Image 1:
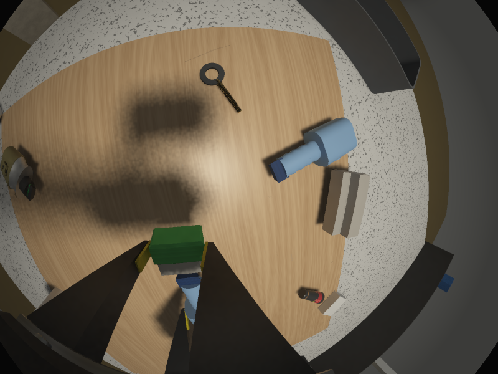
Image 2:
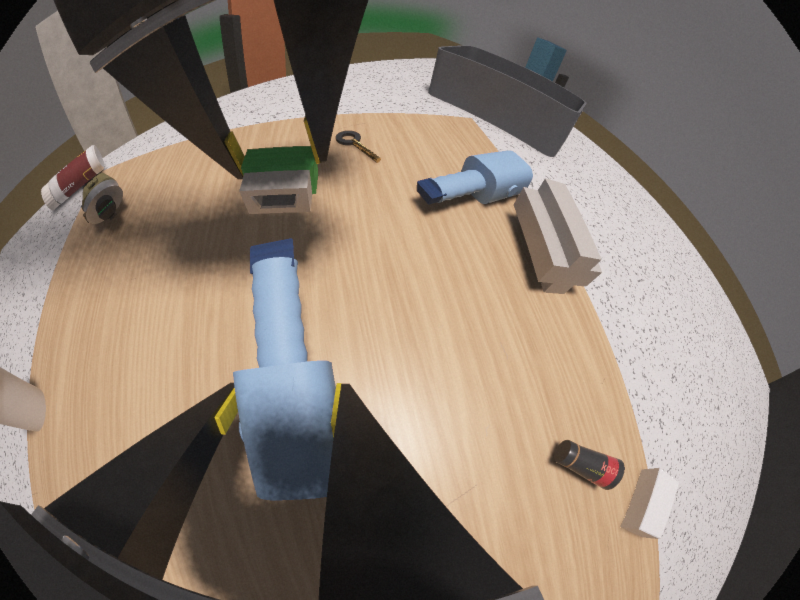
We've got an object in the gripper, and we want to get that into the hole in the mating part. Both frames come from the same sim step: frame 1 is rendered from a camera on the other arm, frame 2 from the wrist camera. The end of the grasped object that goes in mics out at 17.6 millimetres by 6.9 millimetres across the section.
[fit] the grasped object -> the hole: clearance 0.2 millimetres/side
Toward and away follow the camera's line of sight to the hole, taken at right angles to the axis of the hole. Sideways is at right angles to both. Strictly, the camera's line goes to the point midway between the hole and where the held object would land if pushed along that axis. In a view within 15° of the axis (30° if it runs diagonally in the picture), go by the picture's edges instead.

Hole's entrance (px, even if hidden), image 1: (182, 264)
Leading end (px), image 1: (186, 274)
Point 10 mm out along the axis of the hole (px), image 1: (185, 274)
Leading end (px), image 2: (273, 245)
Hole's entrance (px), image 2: (275, 201)
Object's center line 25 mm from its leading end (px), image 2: (276, 307)
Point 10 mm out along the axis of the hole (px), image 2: (272, 222)
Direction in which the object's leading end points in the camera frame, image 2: [-0.19, -0.95, 0.24]
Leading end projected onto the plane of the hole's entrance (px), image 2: (278, 210)
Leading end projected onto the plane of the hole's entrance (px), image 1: (182, 257)
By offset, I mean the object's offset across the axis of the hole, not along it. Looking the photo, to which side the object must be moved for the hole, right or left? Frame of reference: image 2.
Left
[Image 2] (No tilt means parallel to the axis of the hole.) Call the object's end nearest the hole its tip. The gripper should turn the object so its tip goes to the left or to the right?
So the tip goes to the right.
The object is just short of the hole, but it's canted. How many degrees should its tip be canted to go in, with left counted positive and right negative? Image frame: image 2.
-8°
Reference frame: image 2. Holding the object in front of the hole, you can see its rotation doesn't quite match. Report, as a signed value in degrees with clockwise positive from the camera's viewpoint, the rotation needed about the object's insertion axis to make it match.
+5 degrees
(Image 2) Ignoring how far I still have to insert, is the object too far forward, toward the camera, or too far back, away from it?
It's too far back.
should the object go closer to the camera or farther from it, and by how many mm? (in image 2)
closer to the camera, 6 mm
